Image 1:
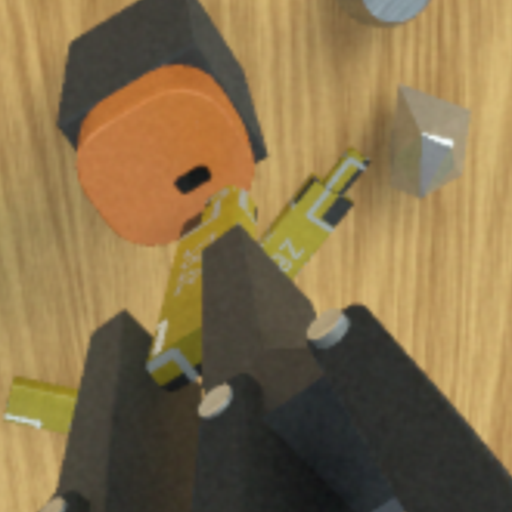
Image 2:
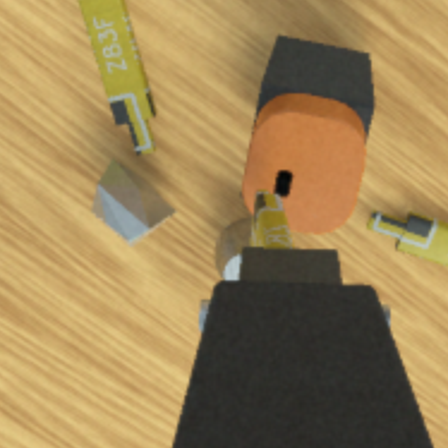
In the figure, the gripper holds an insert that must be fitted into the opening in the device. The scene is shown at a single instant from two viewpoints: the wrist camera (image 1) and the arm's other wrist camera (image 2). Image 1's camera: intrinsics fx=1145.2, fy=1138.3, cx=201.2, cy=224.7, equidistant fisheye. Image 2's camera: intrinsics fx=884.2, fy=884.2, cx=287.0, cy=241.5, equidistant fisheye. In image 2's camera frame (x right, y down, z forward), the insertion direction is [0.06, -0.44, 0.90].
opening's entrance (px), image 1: (193, 179)
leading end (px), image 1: (223, 198)
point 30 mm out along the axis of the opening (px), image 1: (201, 246)
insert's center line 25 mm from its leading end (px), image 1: (215, 241)
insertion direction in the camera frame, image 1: [-0.06, -0.45, 0.89]
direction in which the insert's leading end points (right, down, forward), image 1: [0.07, -0.34, 0.94]
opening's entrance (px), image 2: (283, 183)
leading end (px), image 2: (261, 202)
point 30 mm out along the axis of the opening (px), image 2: (274, 232)
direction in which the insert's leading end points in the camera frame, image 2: [-0.11, -0.42, 0.90]
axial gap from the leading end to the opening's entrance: 5.6 mm
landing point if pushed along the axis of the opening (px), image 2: (263, 193)
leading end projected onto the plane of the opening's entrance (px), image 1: (221, 187)
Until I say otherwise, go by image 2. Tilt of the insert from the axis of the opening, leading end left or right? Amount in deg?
9.6° left
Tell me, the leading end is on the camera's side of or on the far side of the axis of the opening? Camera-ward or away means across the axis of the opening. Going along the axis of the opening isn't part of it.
far side
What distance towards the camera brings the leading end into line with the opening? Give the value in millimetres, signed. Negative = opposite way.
+4.0
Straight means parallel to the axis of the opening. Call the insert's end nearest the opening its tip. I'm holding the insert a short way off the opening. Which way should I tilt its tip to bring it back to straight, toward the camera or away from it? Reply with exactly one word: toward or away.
toward
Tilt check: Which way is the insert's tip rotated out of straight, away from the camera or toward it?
The tip is rotated 3.0° away from the camera.
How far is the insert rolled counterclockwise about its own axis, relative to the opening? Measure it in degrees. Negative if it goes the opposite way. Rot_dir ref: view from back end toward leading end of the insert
+4.3
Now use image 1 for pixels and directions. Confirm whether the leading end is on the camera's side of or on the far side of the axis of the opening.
far side
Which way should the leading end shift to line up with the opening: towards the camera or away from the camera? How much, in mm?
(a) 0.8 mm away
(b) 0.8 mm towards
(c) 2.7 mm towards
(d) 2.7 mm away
c
